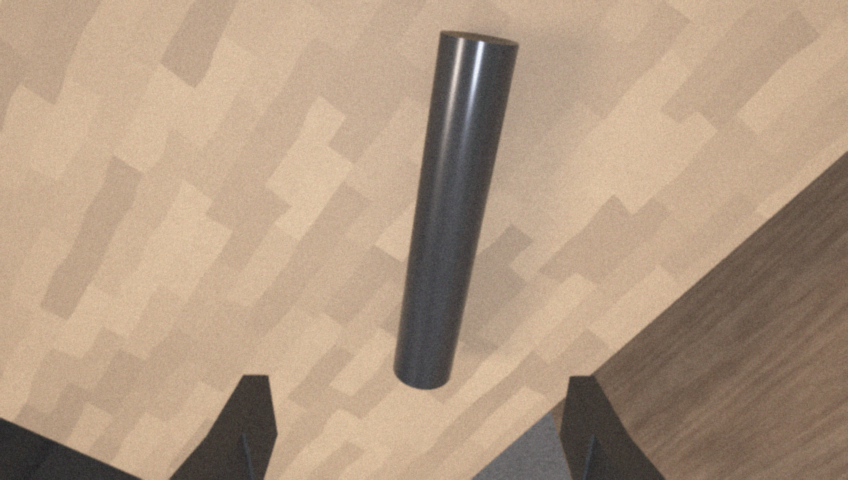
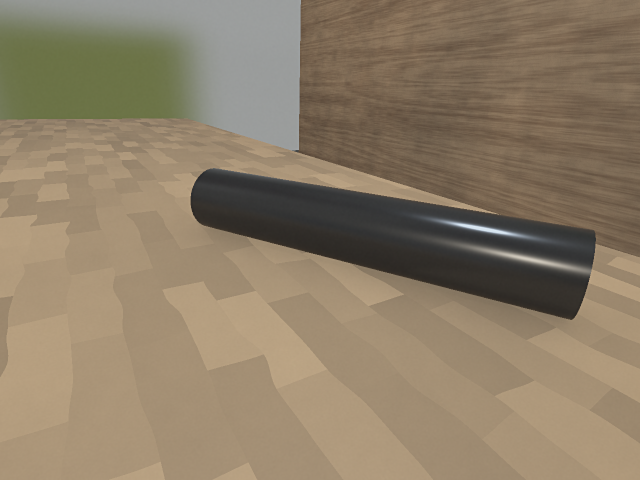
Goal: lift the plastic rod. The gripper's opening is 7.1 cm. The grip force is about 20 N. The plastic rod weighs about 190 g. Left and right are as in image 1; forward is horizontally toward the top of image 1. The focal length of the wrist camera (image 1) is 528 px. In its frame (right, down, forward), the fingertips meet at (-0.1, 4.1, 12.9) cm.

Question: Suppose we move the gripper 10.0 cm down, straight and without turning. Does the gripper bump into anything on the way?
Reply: No

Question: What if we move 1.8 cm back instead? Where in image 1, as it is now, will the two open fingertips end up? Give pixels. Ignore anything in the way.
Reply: (282, 456) and (555, 457)

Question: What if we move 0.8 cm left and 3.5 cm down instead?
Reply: (277, 320) and (510, 322)

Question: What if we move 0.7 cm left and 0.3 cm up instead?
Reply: (241, 415) and (538, 416)

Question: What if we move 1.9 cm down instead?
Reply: (291, 354) and (547, 356)
